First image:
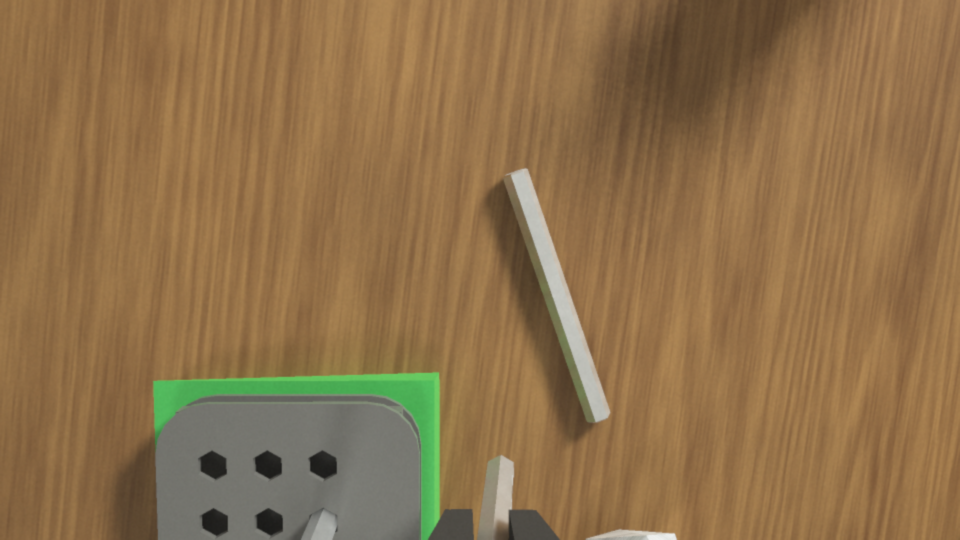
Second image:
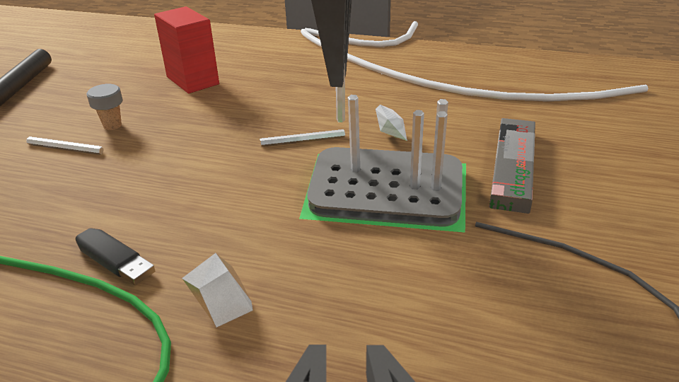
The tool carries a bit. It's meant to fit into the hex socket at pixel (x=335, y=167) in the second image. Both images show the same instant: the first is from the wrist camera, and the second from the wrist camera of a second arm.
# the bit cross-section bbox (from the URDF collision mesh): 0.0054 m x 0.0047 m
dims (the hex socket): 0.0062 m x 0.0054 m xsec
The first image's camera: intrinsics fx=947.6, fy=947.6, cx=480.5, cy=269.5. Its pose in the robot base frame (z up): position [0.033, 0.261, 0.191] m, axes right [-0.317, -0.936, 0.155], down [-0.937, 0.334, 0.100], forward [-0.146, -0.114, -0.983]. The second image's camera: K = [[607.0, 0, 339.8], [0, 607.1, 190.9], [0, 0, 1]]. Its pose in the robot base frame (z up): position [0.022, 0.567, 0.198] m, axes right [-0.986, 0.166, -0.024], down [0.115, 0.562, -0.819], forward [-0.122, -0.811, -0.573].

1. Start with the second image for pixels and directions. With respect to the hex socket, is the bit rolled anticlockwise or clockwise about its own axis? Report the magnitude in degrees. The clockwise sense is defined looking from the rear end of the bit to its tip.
clockwise, 1°
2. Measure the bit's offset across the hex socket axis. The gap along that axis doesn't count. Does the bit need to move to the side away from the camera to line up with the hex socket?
No
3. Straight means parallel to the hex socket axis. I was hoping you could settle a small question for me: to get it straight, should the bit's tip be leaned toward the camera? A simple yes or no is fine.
Yes
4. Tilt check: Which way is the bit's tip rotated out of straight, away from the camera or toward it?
The tip is rotated 5° away from the camera.
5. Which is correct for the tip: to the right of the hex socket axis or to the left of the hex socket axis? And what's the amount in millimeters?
right, 4.5 mm
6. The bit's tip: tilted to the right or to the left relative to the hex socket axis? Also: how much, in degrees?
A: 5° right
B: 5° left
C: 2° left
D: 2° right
C
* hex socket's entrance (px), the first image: (322, 466)
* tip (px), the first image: (500, 468)
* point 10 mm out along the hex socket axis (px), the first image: (314, 483)
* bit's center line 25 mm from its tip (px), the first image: (495, 524)
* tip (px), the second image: (340, 120)
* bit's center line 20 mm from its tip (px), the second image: (340, 93)
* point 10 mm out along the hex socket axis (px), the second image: (334, 154)
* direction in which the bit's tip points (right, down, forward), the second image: [0.01, 0.68, 0.74]
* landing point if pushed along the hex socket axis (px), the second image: (341, 131)
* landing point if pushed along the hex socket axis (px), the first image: (498, 454)
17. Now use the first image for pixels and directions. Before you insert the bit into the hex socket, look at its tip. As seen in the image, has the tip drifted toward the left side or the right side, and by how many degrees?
The right side, 4 degrees
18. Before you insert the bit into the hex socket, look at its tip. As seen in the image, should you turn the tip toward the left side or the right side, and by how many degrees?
The left side, 4 degrees
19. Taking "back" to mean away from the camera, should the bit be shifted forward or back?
back
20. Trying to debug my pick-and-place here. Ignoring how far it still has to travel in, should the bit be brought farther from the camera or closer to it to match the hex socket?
Farther
